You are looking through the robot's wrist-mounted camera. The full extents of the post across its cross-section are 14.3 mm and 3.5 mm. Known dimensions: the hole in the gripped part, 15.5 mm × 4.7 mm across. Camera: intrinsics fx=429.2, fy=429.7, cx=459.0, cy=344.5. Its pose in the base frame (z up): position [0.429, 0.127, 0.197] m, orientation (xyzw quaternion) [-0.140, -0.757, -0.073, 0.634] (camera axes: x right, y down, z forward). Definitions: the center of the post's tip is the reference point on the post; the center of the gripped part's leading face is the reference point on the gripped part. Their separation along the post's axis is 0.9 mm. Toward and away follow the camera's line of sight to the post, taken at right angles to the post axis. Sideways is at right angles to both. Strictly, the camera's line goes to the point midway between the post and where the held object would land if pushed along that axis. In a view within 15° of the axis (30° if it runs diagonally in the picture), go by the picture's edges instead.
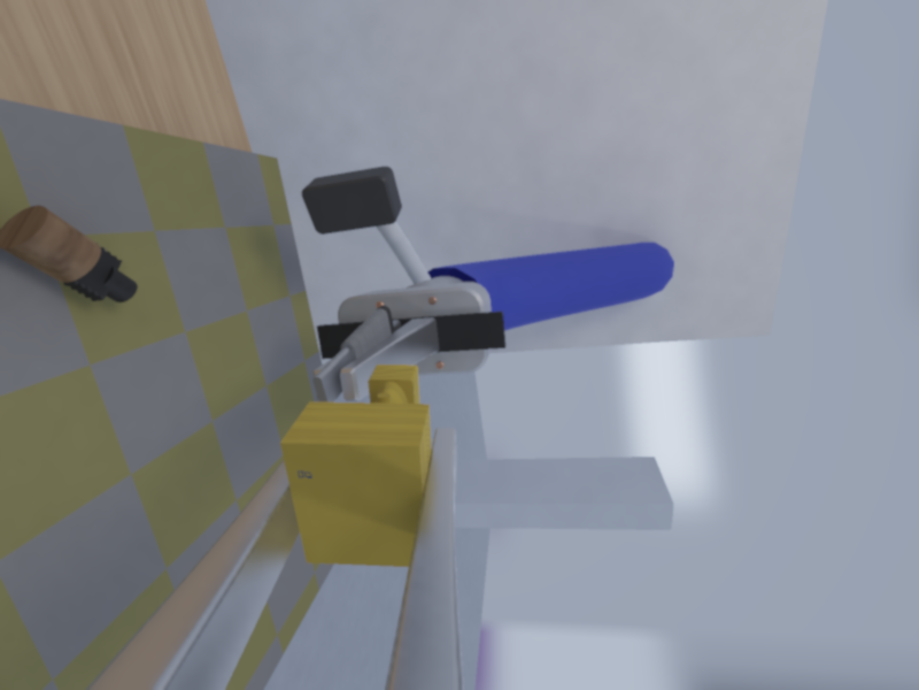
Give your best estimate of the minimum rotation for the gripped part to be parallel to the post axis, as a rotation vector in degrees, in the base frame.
[-1, 6, -1]
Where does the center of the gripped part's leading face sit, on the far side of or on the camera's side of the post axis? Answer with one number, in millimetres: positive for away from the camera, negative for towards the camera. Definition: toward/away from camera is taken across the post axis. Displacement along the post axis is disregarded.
-20
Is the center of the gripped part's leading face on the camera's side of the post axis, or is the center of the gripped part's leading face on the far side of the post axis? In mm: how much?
Camera's side, 20 mm
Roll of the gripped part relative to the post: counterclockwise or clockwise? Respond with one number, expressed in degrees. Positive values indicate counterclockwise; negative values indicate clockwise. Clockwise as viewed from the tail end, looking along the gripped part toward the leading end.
-7
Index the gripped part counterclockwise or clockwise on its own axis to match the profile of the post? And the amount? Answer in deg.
Counterclockwise, 7°
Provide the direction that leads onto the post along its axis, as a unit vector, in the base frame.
[-1.00, -0.10, 0.01]
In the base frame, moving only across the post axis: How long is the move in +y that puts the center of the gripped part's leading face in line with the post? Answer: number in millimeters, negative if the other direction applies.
-2
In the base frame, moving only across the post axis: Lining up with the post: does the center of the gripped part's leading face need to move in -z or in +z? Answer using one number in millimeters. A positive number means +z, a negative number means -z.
-30
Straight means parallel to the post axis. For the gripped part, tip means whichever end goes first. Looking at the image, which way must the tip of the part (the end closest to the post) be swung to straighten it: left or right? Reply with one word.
right
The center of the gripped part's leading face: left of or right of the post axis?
Right
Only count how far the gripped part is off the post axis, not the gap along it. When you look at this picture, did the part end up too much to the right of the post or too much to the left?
right
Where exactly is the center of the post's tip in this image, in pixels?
(321, 394)
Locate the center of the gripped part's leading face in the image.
(399, 396)
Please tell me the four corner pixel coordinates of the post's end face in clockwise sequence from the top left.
(311, 377), (320, 377), (330, 410), (321, 410)
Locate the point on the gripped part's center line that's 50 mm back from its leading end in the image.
(362, 498)
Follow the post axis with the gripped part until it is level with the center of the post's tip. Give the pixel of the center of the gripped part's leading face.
(400, 395)
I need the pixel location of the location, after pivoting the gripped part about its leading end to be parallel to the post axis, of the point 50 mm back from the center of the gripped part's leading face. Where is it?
(343, 496)
